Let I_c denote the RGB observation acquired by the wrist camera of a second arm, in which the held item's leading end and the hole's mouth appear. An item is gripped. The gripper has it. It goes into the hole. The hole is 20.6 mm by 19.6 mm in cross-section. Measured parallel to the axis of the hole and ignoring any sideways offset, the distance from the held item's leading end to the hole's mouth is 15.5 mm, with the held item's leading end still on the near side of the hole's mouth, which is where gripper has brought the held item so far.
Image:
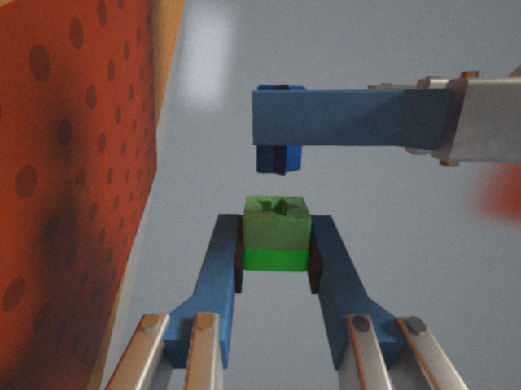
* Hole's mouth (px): (276, 206)
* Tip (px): (276, 170)
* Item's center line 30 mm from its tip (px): (279, 90)
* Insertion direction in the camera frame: [-0.02, 0.94, 0.35]
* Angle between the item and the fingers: 89 degrees
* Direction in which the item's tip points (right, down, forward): [-0.02, 0.94, 0.35]
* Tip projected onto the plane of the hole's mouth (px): (274, 206)
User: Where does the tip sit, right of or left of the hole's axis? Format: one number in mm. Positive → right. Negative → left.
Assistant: -0.5
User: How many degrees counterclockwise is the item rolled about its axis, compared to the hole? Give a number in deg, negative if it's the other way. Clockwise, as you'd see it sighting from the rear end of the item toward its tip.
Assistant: 0
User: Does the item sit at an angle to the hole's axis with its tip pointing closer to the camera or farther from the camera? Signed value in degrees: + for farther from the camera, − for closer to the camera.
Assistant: 0
